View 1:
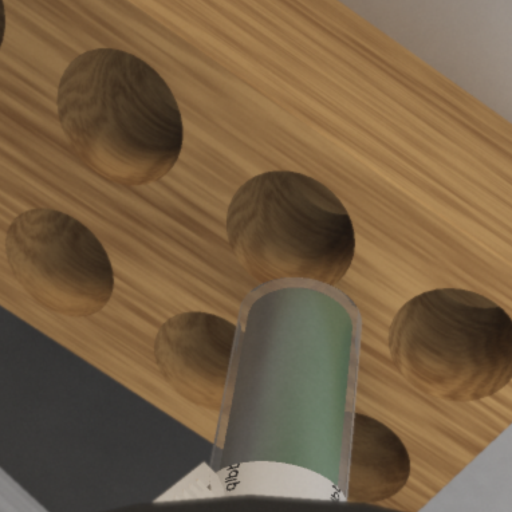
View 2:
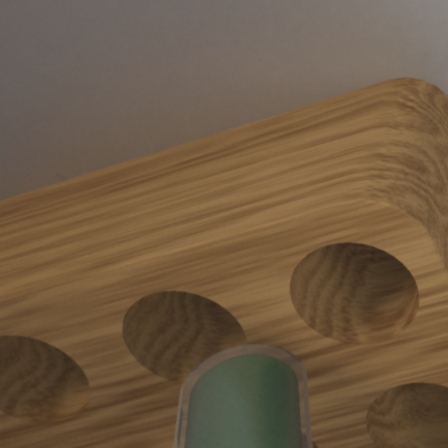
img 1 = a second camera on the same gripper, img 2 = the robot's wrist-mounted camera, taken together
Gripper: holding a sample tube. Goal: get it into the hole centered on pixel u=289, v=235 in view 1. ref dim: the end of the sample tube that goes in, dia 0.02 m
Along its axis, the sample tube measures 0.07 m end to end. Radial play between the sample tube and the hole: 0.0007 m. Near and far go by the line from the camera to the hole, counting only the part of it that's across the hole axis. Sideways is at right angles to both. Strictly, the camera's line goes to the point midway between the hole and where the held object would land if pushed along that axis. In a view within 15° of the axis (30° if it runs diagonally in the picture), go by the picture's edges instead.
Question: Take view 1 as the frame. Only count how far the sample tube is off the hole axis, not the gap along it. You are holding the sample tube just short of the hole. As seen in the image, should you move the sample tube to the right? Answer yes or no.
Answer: No

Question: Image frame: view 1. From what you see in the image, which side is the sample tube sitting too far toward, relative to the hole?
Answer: The right

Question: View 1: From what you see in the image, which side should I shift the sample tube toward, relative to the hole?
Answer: The left

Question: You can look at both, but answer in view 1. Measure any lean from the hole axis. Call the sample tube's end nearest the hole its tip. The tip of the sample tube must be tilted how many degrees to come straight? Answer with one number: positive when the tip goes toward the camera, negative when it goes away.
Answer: -9°

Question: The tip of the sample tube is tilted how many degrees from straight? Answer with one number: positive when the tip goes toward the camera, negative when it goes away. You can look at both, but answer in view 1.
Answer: +9°

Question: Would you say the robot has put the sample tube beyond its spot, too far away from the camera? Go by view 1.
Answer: Yes

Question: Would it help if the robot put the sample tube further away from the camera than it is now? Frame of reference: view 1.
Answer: No

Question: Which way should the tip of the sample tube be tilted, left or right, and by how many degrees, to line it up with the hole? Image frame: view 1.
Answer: Right, 17 degrees

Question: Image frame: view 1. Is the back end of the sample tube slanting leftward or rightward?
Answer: It slants rightward.
